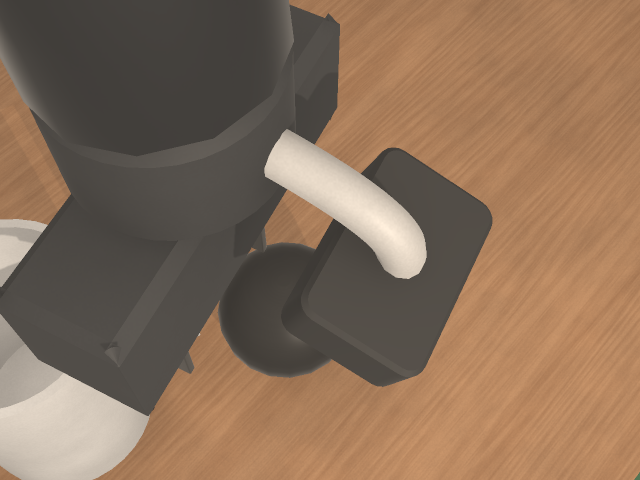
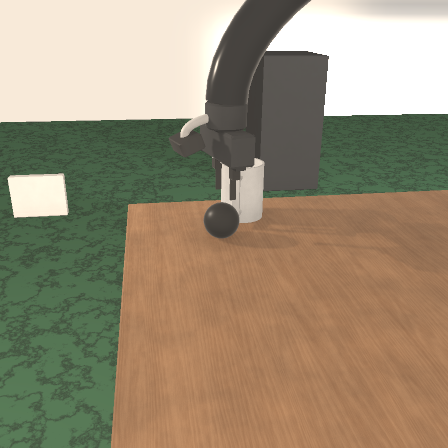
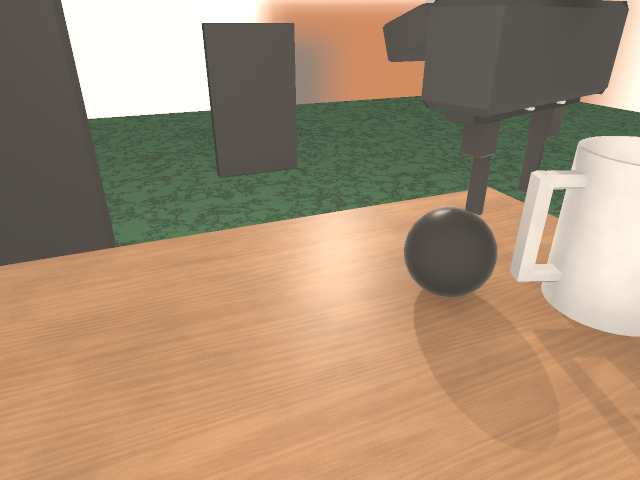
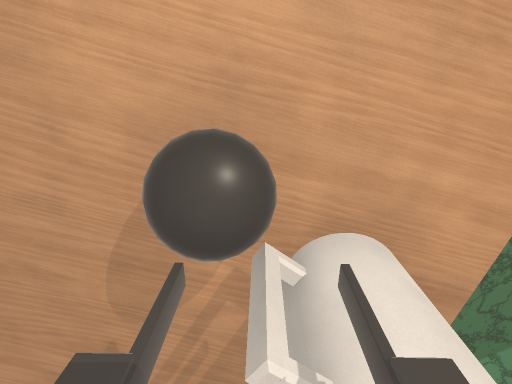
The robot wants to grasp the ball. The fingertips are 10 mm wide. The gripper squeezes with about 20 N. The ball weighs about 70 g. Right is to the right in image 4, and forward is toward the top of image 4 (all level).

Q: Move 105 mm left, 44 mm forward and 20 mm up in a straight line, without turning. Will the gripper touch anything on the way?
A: No
